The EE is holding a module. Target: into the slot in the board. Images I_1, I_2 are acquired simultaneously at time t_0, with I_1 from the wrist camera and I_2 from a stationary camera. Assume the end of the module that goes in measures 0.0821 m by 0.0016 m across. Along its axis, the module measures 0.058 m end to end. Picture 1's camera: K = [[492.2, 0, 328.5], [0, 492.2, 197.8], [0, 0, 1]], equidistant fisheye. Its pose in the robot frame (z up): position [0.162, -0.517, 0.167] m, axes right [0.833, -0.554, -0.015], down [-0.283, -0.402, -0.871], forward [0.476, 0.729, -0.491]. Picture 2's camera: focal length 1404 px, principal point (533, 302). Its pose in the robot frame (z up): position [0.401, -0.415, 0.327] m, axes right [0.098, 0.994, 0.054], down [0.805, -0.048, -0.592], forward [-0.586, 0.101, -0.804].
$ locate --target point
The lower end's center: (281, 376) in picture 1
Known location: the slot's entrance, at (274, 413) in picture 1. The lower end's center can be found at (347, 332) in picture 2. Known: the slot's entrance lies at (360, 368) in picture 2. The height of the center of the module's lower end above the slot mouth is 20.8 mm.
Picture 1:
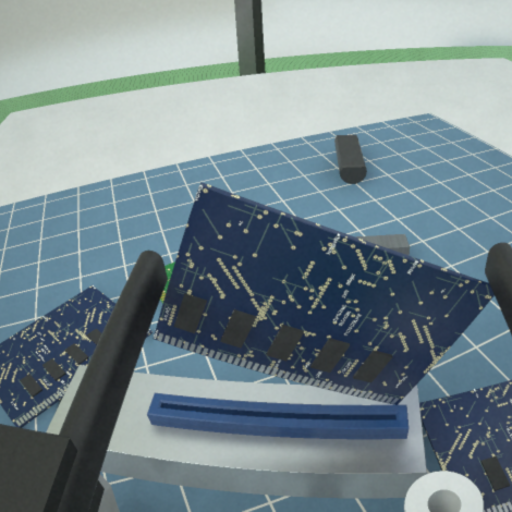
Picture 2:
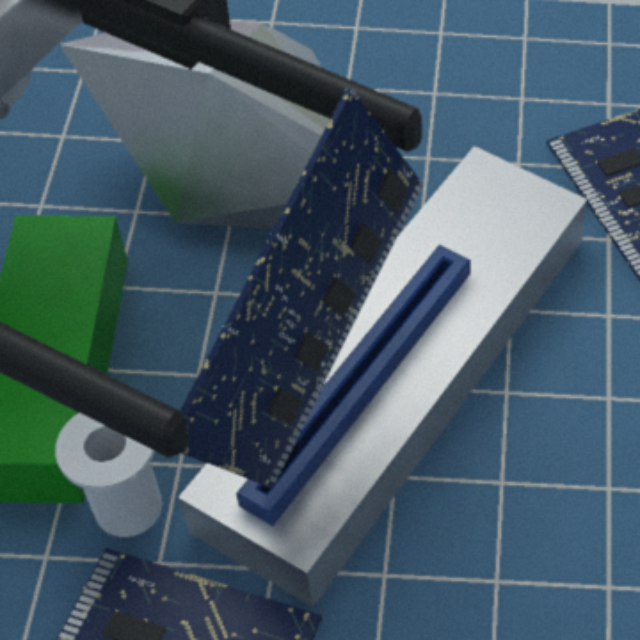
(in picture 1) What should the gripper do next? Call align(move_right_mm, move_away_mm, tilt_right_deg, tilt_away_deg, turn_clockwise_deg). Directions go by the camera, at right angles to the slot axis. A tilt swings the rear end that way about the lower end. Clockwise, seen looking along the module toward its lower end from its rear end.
align(-4.0, 0.9, -24, 7, 3)
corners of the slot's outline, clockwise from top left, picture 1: (164, 401), (392, 413), (392, 418), (162, 406)
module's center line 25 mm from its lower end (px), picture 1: (312, 327)
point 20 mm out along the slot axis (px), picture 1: (268, 377)
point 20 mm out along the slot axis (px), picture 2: (356, 322)
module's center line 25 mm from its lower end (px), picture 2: (312, 305)
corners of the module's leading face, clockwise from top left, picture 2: (415, 189), (420, 191), (276, 481), (270, 478)
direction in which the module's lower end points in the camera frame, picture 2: [0.18, 0.26, 0.95]
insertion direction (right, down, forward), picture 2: [-0.05, 0.59, 0.80]
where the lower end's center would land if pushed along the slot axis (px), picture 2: (351, 379)
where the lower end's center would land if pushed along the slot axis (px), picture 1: (286, 414)
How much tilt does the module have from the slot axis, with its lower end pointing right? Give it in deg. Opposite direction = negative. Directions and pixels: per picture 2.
16.2
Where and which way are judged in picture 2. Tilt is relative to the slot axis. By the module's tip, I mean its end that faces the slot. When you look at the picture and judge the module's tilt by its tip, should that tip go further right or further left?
The tip should go further left.
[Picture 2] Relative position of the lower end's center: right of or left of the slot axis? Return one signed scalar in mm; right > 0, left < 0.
-2.6
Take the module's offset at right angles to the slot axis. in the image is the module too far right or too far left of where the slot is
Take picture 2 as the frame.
too far left
